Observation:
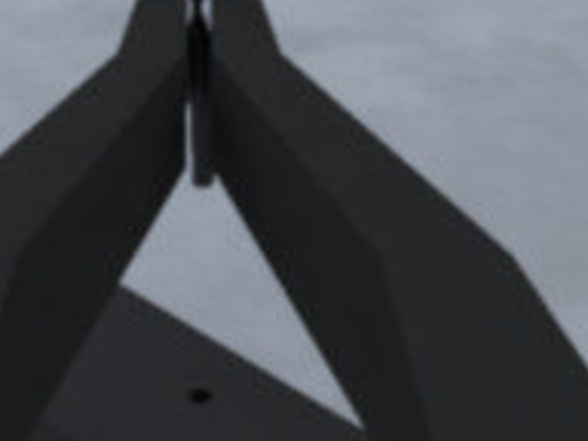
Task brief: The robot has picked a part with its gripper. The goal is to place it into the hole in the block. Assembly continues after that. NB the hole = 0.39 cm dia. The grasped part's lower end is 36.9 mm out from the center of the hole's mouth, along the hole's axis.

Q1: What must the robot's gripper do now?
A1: It's lined up and straight, so slide it straight in.
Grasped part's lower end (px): (203,184)
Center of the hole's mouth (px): (200,396)
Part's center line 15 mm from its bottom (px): (200,92)
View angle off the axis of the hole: 53.5°
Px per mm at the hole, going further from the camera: 4.0
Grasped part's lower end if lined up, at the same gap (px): (200,185)
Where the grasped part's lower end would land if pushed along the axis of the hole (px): (203,395)
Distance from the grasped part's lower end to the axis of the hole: 0.5 mm
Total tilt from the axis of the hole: 2.6°
